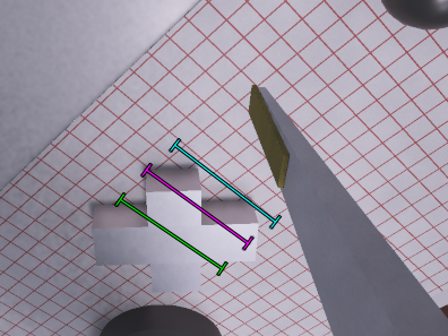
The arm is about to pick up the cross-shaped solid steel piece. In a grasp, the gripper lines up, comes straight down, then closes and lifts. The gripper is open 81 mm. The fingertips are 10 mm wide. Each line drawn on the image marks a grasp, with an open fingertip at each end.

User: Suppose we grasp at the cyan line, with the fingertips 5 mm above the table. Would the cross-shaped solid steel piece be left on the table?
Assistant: Yes
